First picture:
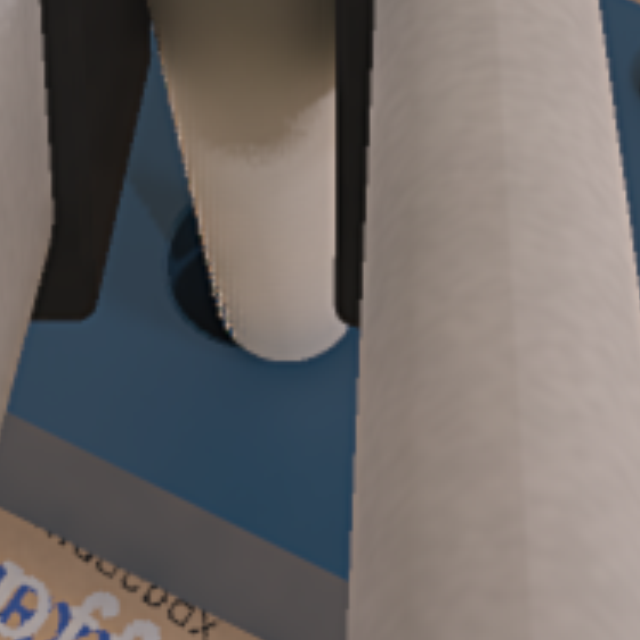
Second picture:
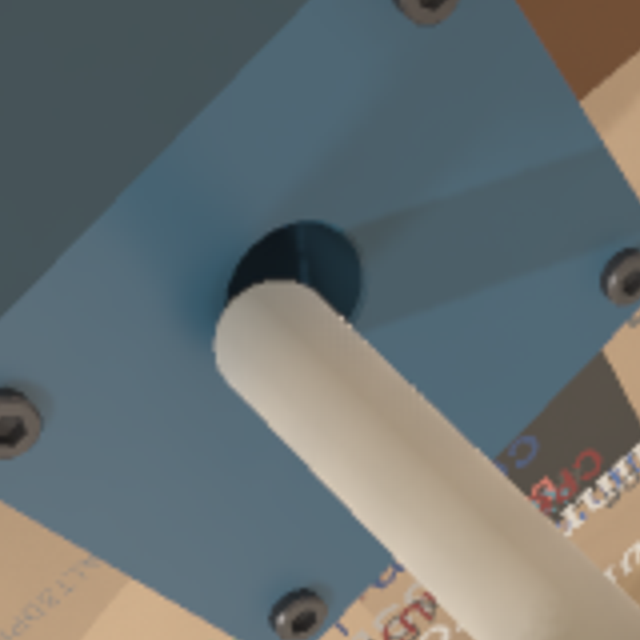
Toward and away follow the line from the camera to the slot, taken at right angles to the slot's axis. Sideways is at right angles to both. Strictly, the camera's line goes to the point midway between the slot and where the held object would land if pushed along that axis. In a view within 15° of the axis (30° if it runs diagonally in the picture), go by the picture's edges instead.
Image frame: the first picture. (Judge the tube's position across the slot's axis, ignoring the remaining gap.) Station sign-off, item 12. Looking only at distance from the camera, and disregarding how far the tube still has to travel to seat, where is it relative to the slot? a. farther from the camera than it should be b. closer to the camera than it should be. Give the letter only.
b
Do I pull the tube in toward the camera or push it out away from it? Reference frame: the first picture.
Push it out away from the camera, 4 mm.
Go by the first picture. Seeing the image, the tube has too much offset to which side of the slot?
The right
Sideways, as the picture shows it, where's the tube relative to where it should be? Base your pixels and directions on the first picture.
Too far right
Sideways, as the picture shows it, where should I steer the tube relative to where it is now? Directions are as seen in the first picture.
Further left
